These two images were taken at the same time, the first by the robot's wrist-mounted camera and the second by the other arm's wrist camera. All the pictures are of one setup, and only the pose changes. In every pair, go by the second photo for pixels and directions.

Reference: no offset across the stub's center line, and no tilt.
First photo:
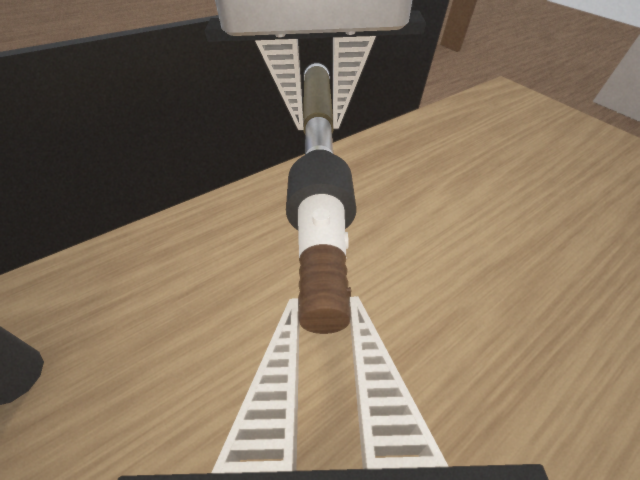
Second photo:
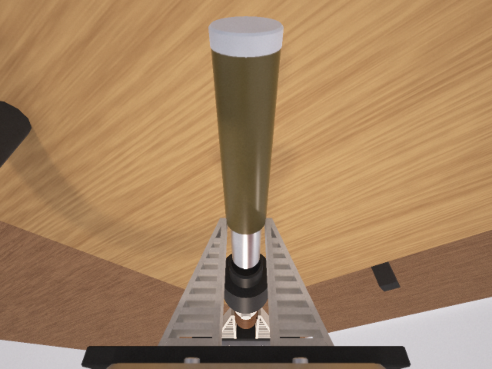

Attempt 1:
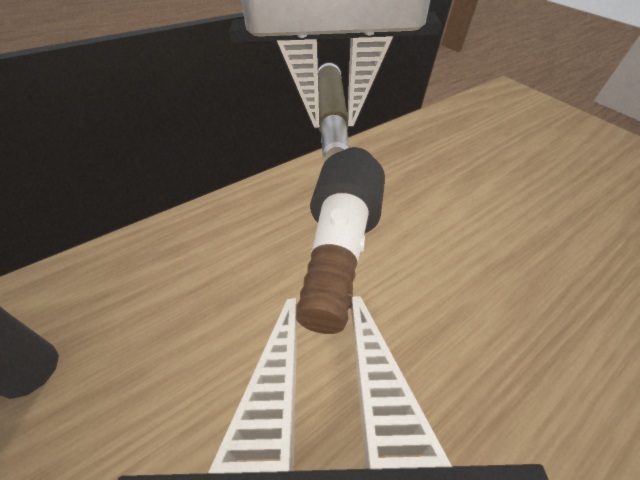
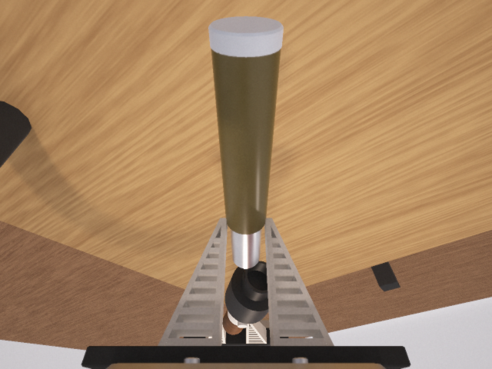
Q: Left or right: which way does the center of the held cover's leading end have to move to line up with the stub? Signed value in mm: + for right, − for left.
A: -10

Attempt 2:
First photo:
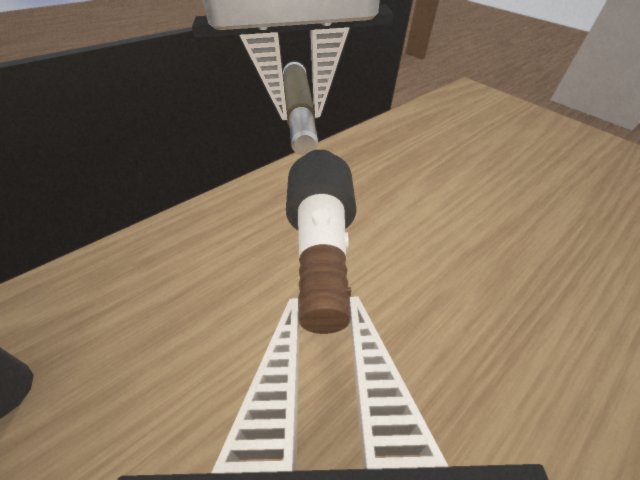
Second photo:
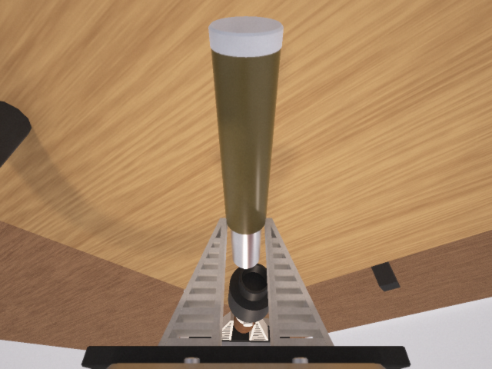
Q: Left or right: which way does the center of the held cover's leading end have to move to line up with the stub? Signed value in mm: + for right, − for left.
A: -6

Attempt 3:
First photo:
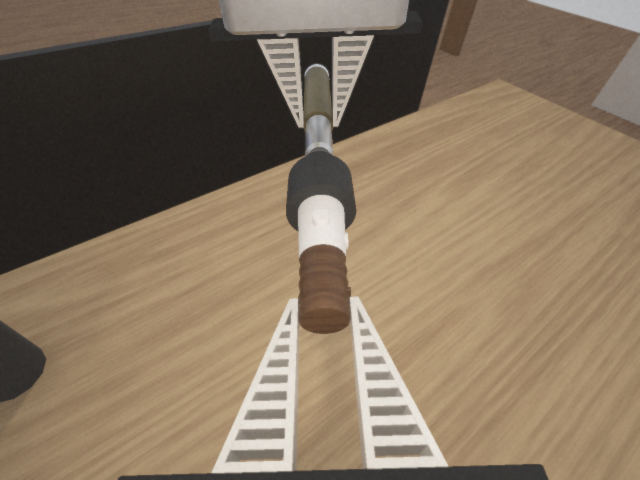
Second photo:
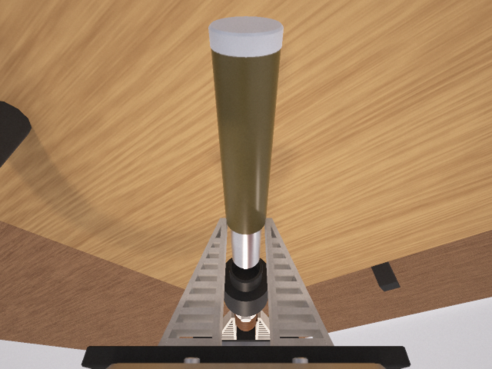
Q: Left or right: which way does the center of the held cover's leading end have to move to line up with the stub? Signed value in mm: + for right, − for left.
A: 0

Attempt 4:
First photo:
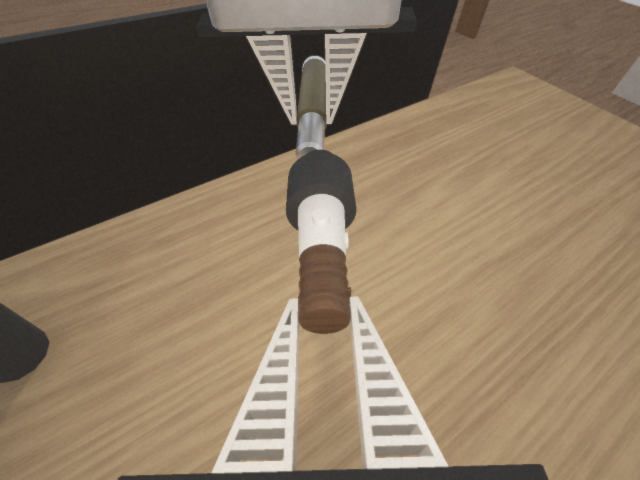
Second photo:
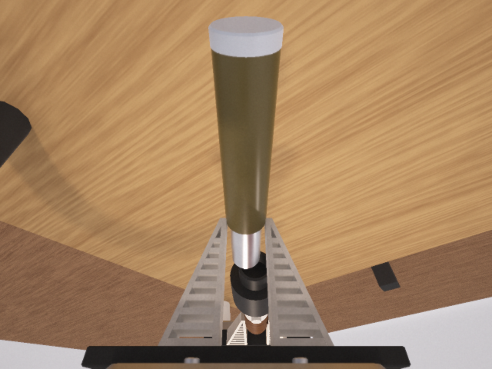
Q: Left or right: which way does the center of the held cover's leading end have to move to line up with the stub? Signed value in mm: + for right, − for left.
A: -6

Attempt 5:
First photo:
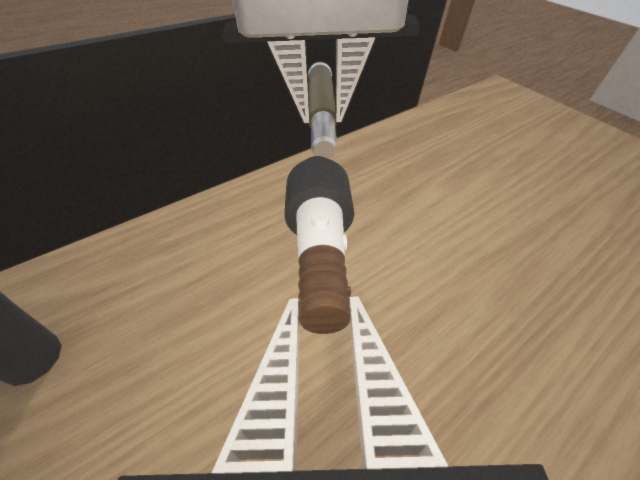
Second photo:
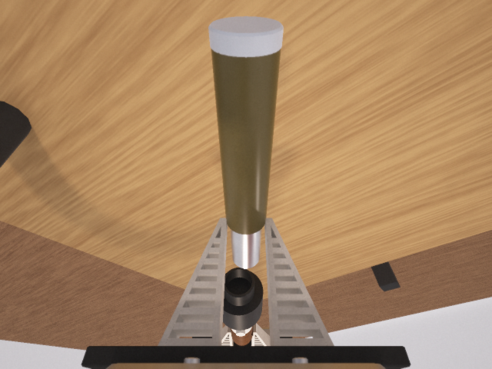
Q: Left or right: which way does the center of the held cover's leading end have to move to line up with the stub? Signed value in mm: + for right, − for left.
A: 5
